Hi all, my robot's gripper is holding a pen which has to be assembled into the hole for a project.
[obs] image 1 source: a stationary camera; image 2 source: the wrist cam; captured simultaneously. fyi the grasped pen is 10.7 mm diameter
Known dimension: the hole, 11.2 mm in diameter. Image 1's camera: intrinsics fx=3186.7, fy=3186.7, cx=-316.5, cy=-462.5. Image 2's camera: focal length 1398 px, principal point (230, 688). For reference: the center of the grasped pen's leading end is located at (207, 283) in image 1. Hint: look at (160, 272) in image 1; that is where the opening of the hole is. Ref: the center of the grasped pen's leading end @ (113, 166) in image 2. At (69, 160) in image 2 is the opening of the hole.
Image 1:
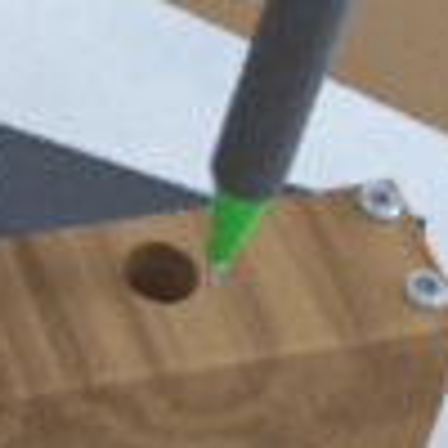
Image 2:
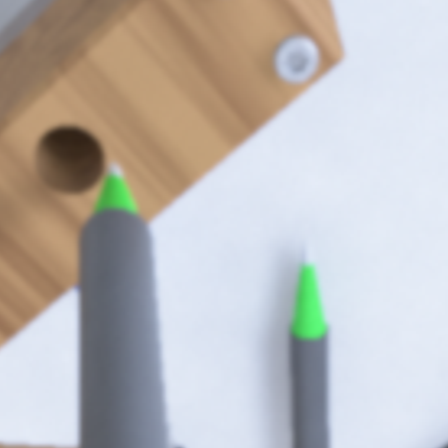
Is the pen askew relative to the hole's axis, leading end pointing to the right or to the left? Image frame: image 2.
left
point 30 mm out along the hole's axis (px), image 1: (198, 131)
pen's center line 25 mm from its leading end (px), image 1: (247, 171)
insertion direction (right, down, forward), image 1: [-0.08, 0.79, 0.61]
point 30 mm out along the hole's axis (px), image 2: (58, 250)
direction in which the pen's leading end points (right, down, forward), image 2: [-0.08, -0.70, 0.71]
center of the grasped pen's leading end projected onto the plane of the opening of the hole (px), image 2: (113, 161)
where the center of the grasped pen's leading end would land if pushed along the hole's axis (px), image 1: (205, 292)
